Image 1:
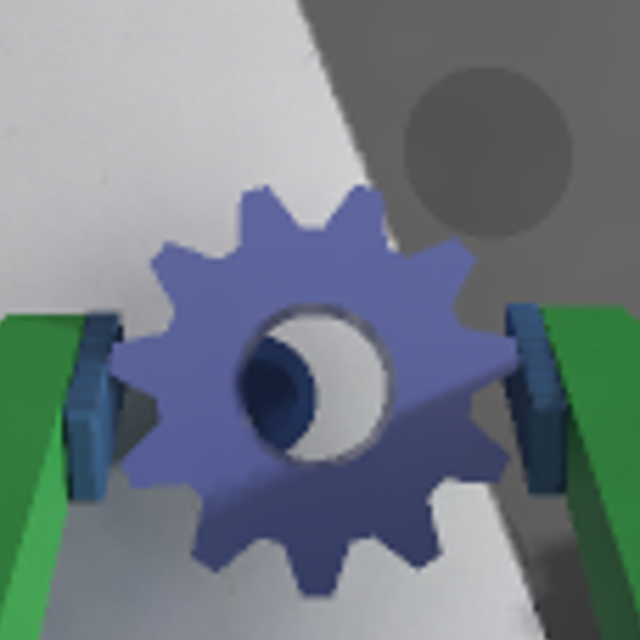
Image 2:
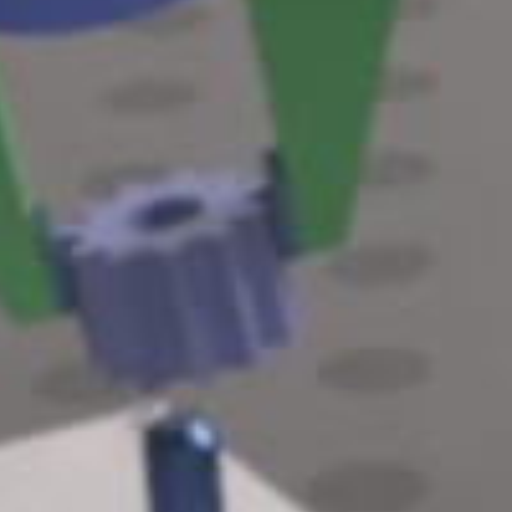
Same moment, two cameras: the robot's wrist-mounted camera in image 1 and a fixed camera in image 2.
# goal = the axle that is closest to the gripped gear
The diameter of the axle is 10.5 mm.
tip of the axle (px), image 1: [258, 397]
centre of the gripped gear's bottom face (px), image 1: [314, 387]
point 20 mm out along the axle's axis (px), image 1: [290, 397]
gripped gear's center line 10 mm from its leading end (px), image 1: [314, 386]
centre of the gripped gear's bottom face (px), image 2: [196, 346]
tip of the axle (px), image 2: [177, 419]
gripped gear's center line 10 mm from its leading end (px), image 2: [178, 277]
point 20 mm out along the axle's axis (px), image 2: [165, 278]
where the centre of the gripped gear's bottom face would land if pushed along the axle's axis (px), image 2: [202, 414]
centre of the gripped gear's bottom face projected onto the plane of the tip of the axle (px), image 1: [296, 388]

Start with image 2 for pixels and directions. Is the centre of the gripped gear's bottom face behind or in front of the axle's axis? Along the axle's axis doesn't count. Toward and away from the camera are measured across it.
behind

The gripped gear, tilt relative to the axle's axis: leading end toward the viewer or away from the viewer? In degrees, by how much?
0.2° away

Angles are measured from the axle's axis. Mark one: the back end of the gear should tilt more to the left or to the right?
right

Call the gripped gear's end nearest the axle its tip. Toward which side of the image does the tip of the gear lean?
Right
